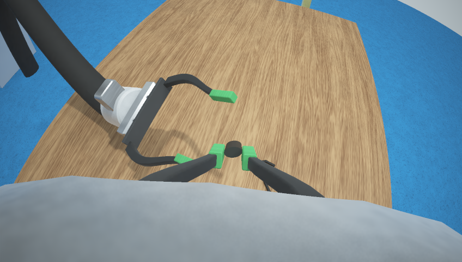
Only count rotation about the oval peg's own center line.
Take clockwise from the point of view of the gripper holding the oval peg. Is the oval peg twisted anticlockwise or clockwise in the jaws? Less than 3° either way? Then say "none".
anticlockwise
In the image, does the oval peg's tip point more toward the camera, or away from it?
away
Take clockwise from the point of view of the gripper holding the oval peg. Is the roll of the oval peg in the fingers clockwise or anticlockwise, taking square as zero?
anticlockwise
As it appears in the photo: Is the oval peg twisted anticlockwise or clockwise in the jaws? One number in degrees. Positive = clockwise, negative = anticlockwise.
-10
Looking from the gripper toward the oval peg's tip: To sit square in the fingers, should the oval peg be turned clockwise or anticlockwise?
clockwise
